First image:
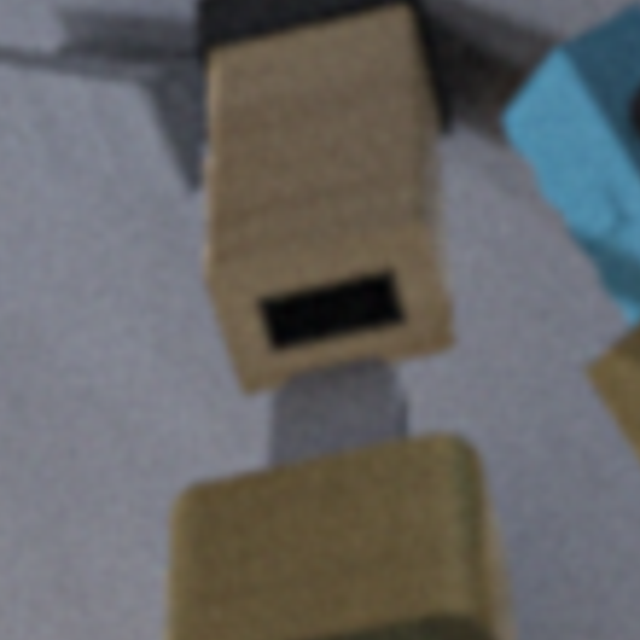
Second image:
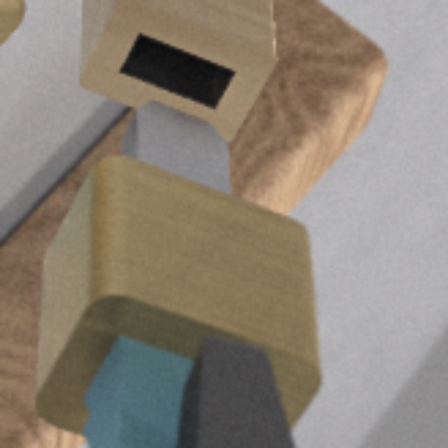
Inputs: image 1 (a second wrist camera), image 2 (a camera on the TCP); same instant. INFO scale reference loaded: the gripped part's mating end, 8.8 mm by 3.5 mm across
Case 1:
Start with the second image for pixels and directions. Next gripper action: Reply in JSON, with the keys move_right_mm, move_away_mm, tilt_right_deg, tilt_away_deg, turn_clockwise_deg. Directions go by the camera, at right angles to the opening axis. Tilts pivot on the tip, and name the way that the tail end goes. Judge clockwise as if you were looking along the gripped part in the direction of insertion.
{"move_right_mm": 0.3, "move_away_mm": 0.2, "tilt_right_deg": 0, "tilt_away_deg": 0, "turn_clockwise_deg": 0}

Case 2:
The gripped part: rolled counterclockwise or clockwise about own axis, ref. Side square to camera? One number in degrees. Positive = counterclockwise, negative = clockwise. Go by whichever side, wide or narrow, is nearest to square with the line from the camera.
-25
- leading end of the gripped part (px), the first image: (338, 377)
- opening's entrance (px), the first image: (331, 311)
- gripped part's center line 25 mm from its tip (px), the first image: (344, 606)
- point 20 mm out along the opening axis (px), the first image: (336, 481)
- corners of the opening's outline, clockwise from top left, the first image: (257, 300), (391, 270), (405, 322), (273, 351)
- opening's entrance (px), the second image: (177, 71)
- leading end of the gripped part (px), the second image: (175, 120)
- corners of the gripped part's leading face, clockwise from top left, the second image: (152, 99), (208, 121), (197, 140), (141, 118)
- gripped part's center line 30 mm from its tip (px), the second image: (177, 336)
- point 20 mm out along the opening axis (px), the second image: (179, 200)
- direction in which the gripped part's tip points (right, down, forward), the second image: [-0.02, -0.72, 0.70]
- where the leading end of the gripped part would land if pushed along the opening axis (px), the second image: (174, 70)
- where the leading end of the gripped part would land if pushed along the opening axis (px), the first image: (336, 311)
